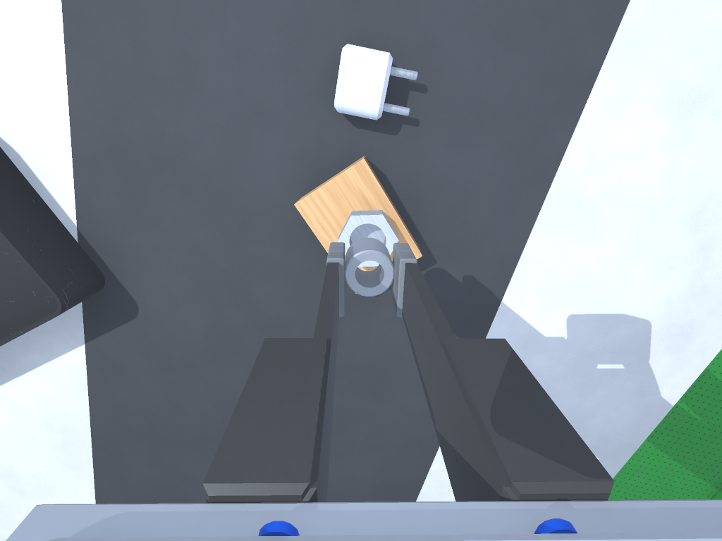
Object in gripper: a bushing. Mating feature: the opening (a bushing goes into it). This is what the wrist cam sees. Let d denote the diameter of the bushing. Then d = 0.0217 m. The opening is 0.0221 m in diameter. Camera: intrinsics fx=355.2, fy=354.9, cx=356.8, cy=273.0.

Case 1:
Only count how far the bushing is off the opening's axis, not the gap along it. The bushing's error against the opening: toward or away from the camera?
Toward

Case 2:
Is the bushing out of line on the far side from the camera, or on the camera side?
On the camera side, 3.6 mm.

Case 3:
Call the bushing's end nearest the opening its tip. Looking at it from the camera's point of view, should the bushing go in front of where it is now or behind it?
behind

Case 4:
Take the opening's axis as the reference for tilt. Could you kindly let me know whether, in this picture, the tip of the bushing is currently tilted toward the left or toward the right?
The tip is tilted toward the left.

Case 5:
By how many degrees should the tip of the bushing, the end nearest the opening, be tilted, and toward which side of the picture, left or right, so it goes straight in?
2.7° to the right

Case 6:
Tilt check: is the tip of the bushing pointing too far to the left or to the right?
left
